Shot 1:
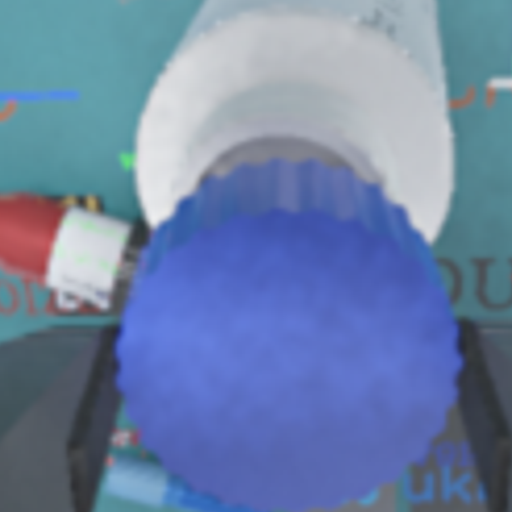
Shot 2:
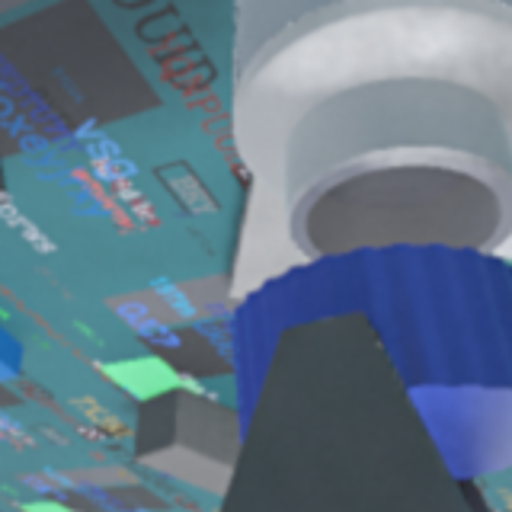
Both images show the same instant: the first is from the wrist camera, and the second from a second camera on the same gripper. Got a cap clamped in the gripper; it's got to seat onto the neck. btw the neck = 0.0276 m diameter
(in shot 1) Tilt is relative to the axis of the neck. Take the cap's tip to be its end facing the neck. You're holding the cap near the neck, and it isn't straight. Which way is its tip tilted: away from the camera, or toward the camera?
away

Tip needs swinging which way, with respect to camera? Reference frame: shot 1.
Toward the camera.

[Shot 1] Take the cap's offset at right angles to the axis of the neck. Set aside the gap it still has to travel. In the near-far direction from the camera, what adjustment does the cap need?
Move it nearer the camera.

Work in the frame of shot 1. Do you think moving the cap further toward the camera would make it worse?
No

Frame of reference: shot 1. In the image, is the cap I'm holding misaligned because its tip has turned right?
No

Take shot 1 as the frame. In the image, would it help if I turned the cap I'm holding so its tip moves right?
Yes

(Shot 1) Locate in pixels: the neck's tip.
[281, 227]

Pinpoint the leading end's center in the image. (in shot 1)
[286, 307]

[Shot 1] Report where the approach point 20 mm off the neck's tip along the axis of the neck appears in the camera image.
[264, 307]

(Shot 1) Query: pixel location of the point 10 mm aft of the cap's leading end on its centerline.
[287, 347]

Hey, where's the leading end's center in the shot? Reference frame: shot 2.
[375, 316]

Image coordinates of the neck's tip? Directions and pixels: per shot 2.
[400, 223]

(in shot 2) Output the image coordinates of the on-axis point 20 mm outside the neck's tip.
[417, 369]

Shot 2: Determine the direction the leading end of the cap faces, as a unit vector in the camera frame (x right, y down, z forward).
[0.03, -0.84, 0.54]

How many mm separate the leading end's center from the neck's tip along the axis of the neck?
11.7 mm

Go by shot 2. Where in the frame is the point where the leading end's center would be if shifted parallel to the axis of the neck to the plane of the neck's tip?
[368, 236]

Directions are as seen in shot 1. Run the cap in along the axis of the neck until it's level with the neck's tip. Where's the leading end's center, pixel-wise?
[294, 260]
